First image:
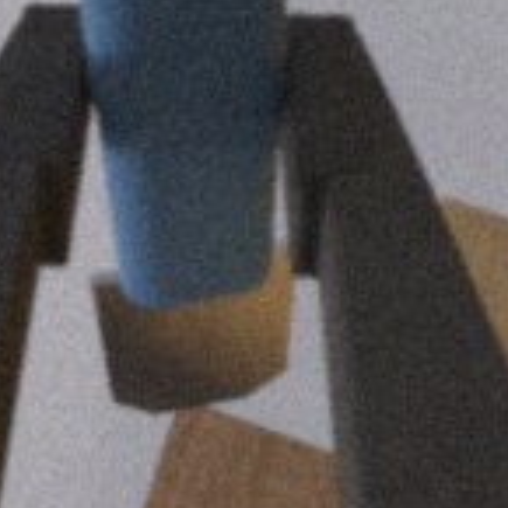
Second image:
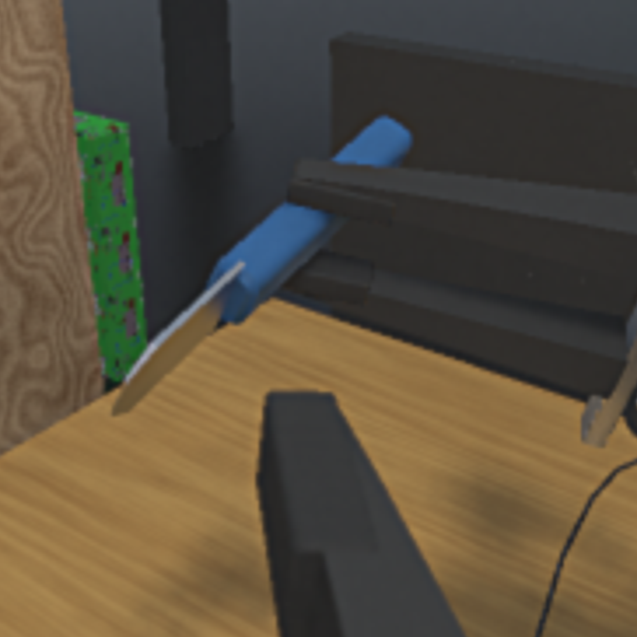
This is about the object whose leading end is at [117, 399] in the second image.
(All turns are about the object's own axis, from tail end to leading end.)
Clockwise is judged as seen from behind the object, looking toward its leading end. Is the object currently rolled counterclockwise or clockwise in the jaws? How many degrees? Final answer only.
12° counterclockwise
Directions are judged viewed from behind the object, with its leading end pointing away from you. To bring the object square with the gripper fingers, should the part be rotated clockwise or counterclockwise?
clockwise
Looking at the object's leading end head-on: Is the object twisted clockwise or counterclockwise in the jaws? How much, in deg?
12° clockwise
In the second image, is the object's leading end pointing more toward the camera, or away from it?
toward
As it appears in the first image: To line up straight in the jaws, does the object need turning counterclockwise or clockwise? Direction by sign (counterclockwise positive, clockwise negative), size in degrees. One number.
-12
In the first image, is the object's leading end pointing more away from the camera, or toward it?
away
